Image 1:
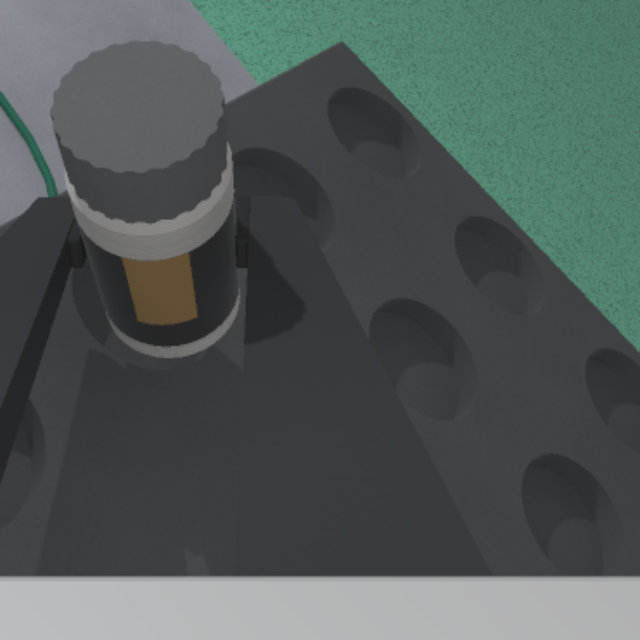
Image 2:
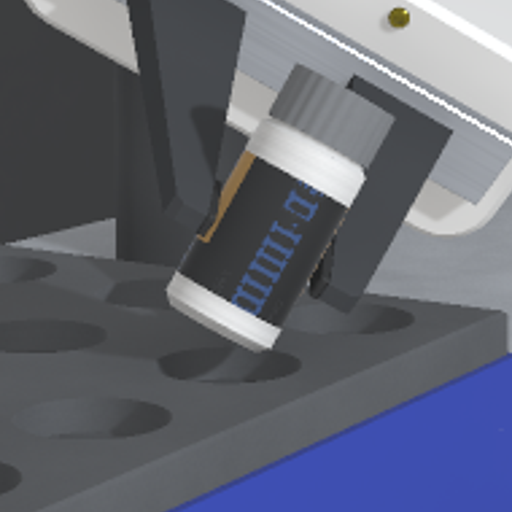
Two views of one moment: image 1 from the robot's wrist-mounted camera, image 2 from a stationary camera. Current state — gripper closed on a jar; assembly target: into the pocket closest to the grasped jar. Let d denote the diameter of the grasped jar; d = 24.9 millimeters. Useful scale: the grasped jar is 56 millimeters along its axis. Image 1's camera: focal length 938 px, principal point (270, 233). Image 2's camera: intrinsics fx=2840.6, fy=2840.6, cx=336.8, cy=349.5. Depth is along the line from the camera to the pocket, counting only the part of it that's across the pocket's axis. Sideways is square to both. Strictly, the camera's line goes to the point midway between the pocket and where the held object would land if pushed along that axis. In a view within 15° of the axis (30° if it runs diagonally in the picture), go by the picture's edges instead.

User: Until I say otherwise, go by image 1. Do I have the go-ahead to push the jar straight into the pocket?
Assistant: Not yet. Tilt the jar's tail end 23° to the right and 22° away from the viewer, pivoting on its leading end. Move the jar 4 mm to the left and 2 mm away from the viewer. Then guide it straight in.
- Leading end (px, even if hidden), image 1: (173, 301)
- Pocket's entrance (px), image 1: (147, 298)
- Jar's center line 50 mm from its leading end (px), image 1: (143, 132)
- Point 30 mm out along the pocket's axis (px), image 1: (220, 211)
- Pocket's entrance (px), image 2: (227, 364)
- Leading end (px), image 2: (213, 327)
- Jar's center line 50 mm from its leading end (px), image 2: (330, 117)
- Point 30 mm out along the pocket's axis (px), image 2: (226, 223)
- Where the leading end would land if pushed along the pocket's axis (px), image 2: (214, 360)
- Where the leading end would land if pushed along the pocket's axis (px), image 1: (157, 319)
